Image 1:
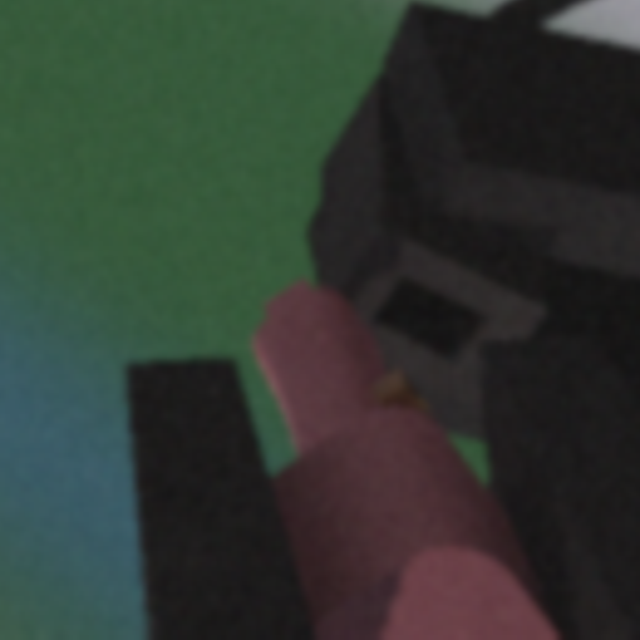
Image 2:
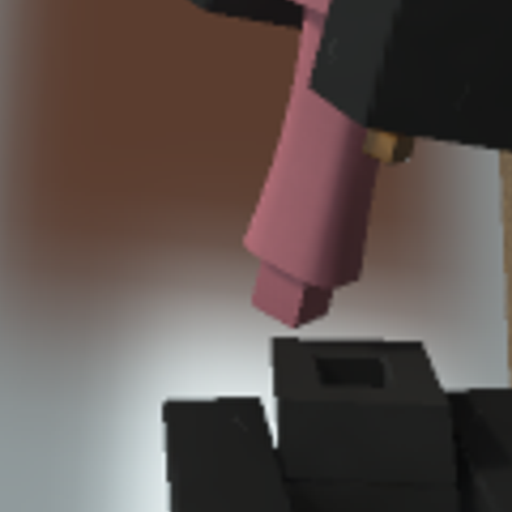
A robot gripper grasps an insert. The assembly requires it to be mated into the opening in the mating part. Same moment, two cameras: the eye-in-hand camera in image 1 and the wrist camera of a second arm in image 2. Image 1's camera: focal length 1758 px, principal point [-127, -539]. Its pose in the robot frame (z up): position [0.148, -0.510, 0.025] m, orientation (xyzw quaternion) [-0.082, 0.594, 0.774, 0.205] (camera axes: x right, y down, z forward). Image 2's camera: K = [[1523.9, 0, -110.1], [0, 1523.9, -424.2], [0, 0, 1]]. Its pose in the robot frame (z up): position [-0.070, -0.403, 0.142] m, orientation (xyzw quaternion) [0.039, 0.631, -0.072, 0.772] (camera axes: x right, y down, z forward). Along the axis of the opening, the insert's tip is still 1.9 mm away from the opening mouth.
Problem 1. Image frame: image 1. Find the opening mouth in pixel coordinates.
[429, 319]

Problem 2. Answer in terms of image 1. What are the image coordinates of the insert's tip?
[305, 318]

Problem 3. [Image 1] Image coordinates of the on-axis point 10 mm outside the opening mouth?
[433, 401]

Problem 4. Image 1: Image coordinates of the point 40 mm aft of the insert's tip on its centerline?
[415, 612]

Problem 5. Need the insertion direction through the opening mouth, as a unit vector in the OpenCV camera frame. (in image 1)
[0.26, -0.30, 0.92]

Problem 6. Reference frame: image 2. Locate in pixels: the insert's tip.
[288, 310]

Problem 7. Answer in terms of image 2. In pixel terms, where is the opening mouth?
[353, 368]

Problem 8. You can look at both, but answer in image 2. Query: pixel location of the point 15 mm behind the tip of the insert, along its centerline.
[326, 164]

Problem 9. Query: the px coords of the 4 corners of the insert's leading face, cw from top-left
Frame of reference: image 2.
[249, 305], [284, 292], [327, 316], [293, 330]

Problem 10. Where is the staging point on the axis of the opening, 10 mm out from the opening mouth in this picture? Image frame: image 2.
[344, 253]

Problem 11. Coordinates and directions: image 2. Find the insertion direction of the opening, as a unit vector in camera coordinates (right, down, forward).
[0.04, 0.98, -0.17]

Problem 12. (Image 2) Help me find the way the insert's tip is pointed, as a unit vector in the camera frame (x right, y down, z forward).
[-0.25, 0.97, 0.00]

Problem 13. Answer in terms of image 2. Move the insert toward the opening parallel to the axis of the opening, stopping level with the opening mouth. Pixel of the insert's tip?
[290, 331]

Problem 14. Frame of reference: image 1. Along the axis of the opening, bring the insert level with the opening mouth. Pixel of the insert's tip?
[306, 304]

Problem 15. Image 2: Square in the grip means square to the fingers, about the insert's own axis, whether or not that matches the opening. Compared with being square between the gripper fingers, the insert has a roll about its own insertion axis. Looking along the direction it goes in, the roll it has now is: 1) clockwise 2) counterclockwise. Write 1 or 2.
2

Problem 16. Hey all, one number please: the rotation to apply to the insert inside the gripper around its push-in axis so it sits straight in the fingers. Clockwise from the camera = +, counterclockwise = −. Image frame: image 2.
32°

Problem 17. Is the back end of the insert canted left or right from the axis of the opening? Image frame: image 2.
right

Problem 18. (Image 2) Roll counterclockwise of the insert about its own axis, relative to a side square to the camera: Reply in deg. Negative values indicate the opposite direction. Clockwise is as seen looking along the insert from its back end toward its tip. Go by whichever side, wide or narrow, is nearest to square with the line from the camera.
-22

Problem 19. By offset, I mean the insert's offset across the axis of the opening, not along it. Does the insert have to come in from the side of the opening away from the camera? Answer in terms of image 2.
Yes

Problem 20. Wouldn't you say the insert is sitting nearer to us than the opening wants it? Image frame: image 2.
No

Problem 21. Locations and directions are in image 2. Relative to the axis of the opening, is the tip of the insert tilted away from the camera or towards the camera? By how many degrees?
away, 5°

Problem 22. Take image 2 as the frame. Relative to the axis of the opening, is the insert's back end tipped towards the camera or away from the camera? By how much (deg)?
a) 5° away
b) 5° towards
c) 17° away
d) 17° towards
b

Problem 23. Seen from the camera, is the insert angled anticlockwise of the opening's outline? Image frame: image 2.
No

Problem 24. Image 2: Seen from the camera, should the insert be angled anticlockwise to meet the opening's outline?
Yes
